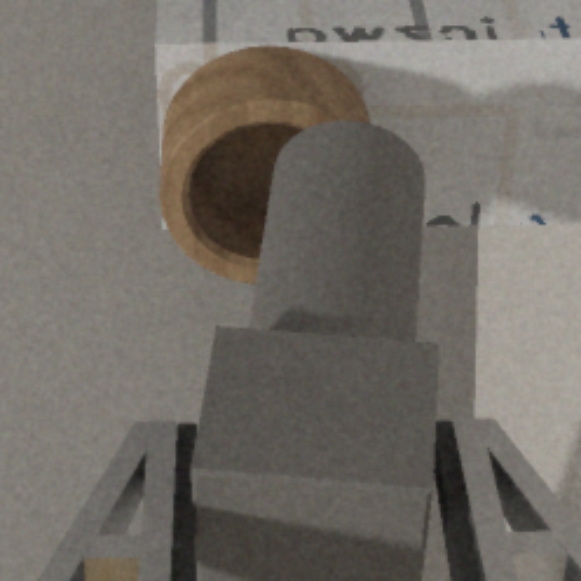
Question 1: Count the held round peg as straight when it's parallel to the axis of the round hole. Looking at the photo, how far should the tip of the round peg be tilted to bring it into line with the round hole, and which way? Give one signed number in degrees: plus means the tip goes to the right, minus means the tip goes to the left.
-9°
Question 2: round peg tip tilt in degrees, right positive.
9
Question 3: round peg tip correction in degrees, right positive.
-9
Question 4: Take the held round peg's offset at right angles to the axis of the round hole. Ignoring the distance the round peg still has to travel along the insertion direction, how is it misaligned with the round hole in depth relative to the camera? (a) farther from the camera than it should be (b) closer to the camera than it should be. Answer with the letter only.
b
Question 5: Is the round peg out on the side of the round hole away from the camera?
No
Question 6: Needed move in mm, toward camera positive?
-4.6 mm
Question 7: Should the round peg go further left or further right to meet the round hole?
left
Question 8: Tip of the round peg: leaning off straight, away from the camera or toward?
Toward
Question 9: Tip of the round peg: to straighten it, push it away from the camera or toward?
Away
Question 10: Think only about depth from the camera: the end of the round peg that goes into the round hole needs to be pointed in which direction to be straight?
Away from the camera
